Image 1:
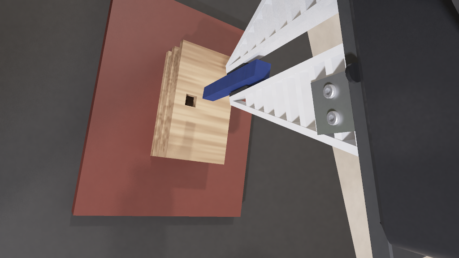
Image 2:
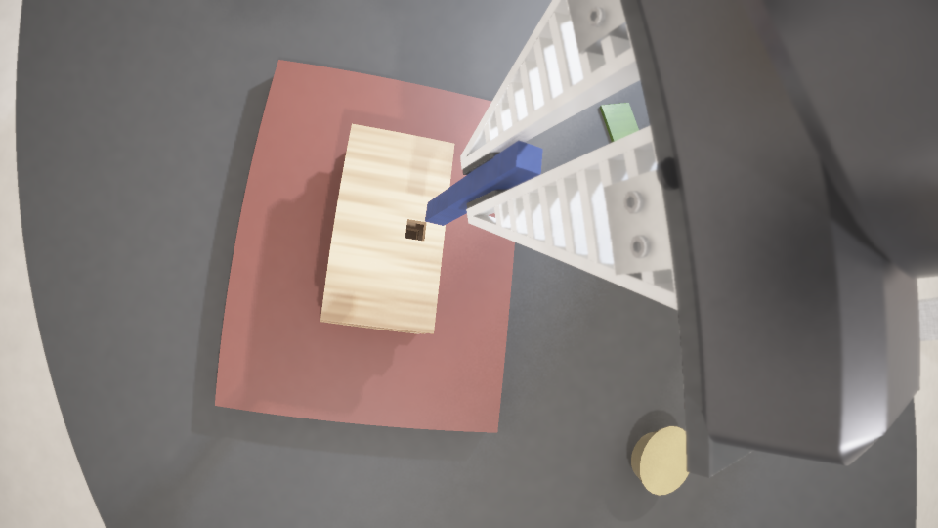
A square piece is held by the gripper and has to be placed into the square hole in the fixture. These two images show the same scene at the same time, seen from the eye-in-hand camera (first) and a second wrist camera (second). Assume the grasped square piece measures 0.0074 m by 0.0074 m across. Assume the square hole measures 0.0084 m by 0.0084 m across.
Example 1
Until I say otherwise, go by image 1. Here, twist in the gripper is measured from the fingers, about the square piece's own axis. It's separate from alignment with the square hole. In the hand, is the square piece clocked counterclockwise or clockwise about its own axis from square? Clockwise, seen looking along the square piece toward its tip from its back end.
clockwise
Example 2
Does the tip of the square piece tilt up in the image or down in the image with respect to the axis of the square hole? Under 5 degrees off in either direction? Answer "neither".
neither
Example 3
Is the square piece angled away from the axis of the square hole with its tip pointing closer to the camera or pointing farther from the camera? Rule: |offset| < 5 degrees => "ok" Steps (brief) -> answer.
Tip at (208, 94)
50 mm back along its center line: (245, 77)
If it were straight, that would be at (257, 79)
The difference has a component of 10.2 px closer to the camera
At about 1.61 px/mm, that's 10.2 / 1.61 = 6.3 mm
Its back end leans asin(6.3 / 50) = 7° that way, so its tip points farther from the camera
Final answer: farther
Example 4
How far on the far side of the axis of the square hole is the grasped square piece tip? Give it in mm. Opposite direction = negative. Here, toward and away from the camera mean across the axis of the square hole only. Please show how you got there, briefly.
Image 1: tip at (208, 94), square hole at (191, 100)
Image 2: tip at (435, 214), square hole at (415, 230)
Let g be the gap along the axis, d the offset away from image 1's camera, and s the offset downward in image 1
s ≈ -0.6 mm
In image 1 it looks 11.9 mm out along the axis: 0.45 g + 0.9 d = 11.9
In image 2 it looks 9.2 mm out along the axis: 0.28 g - 0.86 d + 0.43 s = 9.2
Solving: g = 29.3 mm, d = -1.4 mm
Final answer: -1.4
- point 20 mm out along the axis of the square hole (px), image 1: (203, 96)
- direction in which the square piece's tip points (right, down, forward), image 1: [-0.42, 0.05, 0.91]
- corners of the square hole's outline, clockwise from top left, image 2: (407, 218), (426, 222), (424, 241), (405, 238)
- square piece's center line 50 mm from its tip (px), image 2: (500, 174)
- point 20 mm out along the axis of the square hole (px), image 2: (426, 219)
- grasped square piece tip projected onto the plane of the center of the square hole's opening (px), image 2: (419, 230)
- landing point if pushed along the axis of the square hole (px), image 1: (189, 100)
